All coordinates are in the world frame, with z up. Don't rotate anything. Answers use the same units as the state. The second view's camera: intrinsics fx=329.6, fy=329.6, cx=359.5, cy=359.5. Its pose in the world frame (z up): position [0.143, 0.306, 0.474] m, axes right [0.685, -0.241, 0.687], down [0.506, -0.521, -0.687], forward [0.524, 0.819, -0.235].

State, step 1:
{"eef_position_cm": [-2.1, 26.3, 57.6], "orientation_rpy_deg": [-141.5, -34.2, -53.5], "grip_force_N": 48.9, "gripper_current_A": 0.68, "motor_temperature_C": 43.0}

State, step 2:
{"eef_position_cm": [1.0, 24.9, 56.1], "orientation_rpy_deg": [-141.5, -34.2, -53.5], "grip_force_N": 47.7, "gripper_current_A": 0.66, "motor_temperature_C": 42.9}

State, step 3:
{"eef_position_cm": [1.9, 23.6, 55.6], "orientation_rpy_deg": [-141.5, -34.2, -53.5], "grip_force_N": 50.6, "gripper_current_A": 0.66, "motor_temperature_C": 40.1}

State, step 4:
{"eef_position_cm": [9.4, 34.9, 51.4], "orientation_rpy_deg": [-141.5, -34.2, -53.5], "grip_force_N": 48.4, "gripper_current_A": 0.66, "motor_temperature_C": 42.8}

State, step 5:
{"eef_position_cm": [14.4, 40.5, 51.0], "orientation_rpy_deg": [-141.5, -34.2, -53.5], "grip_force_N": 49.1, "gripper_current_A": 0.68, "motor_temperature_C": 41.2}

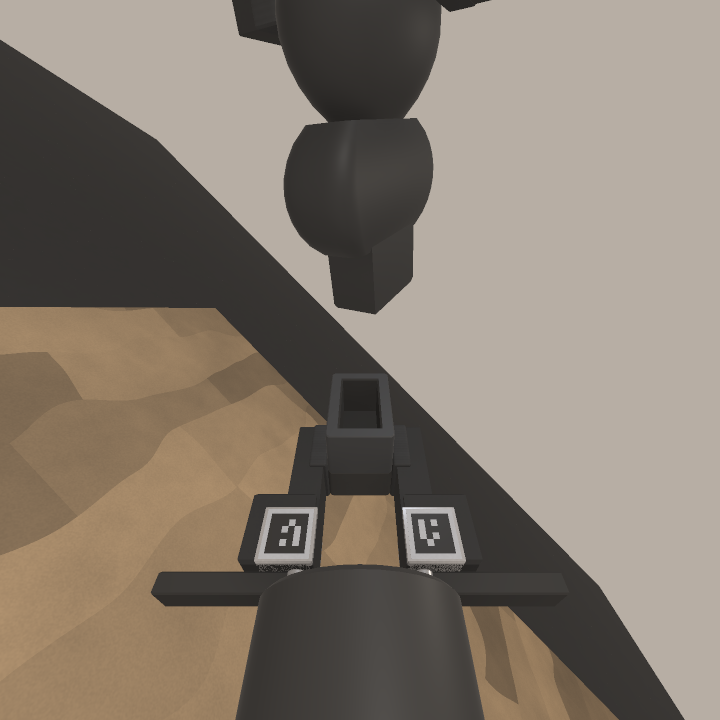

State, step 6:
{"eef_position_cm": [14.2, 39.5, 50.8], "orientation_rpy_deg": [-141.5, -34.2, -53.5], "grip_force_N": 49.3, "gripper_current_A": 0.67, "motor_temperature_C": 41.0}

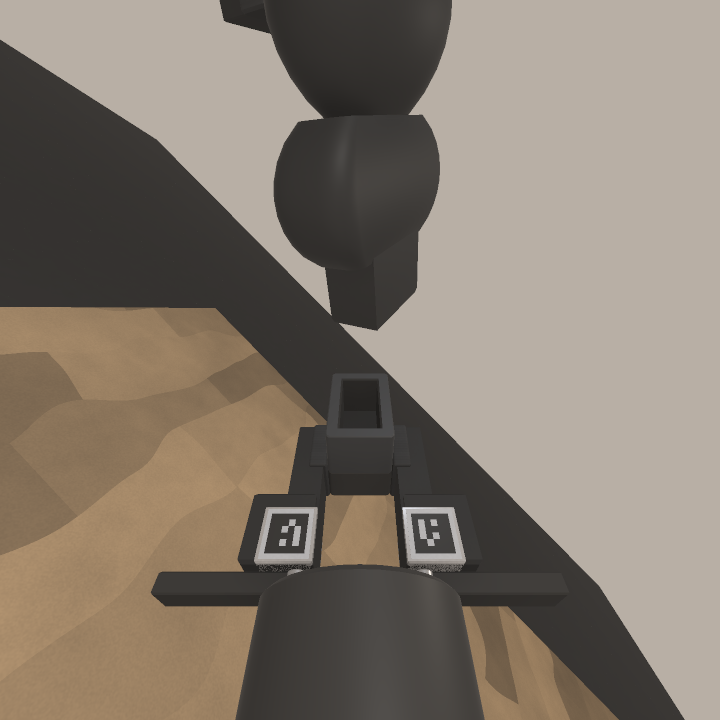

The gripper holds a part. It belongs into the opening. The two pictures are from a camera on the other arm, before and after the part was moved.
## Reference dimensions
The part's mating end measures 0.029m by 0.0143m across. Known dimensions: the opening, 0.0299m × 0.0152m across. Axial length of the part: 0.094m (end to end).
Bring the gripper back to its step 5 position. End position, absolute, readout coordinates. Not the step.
[14.4, 40.5, 51.0]
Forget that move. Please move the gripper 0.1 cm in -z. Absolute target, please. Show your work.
Now at [14.2, 39.5, 50.8]
Move by [0.0, 0.0, -0.1]
x: 14.2 + 0.0 = 14.2
y: 39.5 + 0.0 = 39.5
z: 50.8 - 0.1 = 50.7
So: [14.2, 39.5, 50.7]
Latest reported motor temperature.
41.0 C
